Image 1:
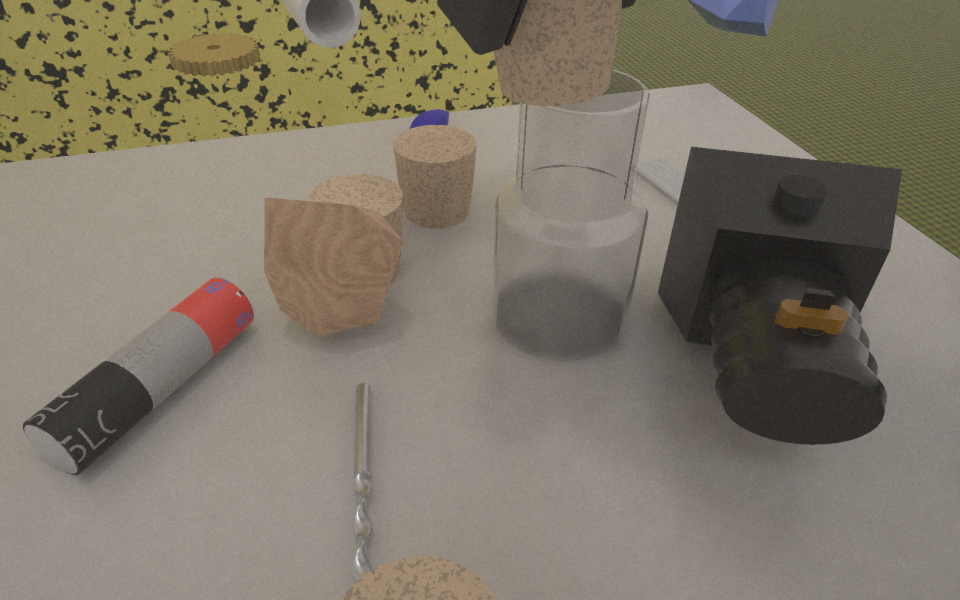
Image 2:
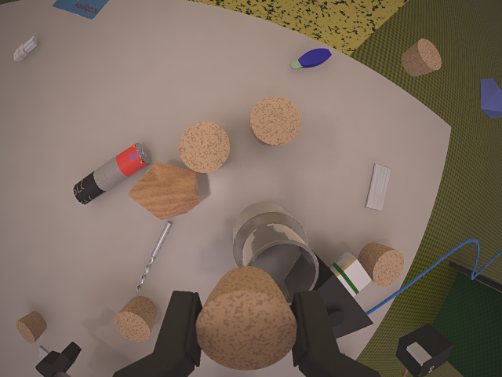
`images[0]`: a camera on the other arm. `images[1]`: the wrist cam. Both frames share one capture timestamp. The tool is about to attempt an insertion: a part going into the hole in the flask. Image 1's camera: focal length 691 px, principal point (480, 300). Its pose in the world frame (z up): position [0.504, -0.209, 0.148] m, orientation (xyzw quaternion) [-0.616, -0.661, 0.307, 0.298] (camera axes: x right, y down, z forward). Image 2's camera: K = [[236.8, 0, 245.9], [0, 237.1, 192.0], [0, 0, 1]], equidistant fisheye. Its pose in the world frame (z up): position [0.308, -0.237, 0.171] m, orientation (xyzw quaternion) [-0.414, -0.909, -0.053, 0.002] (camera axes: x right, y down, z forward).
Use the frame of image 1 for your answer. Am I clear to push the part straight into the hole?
No. Swing the part's tail end 5° right, pivoting on its leading end. Shift the part 7.6 mm right and 15.5 mm to the far side. Then slide it straight in.
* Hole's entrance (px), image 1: (585, 87)
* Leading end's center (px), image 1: (554, 85)
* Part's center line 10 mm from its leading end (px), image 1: (554, 42)
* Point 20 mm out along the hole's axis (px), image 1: (594, 7)
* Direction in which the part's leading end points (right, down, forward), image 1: [0.07, 0.79, 0.60]
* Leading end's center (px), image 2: (246, 294)
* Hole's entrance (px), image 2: (283, 275)
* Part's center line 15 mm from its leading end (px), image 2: (246, 312)
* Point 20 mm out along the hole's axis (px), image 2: (293, 298)
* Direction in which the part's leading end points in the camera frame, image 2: [0.00, -0.01, 1.00]
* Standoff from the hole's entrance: 6.3 mm
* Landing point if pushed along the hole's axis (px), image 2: (245, 287)
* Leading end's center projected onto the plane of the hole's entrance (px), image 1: (552, 110)
